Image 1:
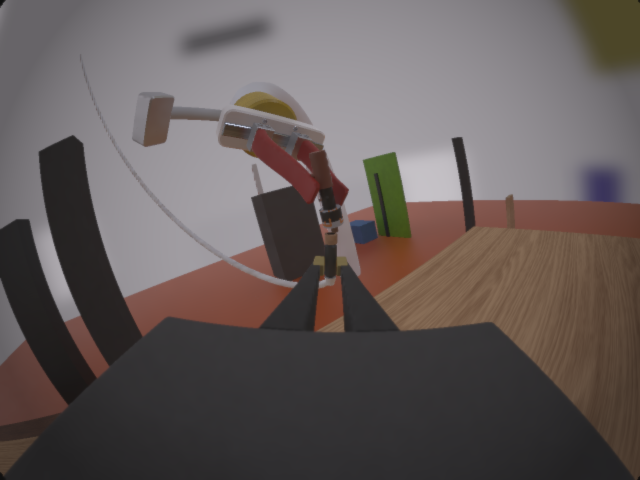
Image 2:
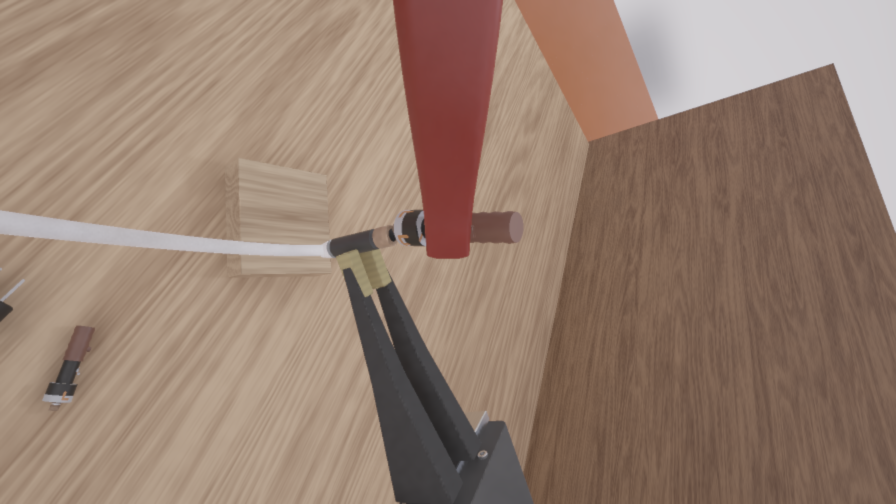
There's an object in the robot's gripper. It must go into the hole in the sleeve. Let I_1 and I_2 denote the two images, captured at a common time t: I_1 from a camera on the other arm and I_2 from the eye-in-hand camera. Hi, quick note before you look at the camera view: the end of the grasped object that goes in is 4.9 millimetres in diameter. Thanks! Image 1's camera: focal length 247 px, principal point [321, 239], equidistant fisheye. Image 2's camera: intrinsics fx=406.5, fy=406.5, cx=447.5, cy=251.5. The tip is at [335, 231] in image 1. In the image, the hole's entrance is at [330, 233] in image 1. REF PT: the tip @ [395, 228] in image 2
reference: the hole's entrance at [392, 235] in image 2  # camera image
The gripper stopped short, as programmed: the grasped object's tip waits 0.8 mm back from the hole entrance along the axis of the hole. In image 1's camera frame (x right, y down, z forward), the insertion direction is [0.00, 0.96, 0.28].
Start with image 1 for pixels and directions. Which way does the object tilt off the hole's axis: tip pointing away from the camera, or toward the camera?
Away
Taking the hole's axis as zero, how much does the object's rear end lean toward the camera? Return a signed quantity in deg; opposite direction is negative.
9
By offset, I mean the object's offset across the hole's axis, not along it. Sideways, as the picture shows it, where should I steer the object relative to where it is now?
Further left
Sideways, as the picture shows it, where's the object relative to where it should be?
Too far right
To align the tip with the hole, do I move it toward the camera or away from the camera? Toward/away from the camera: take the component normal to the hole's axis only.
Toward
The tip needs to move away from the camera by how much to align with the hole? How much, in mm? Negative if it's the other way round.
-2.3
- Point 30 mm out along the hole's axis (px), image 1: [331, 189]
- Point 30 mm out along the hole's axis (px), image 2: [457, 220]
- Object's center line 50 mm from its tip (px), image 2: [501, 227]
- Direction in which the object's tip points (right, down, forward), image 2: [-0.81, -0.03, 0.59]
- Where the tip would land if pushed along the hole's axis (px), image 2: [394, 228]
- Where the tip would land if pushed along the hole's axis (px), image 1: [335, 232]
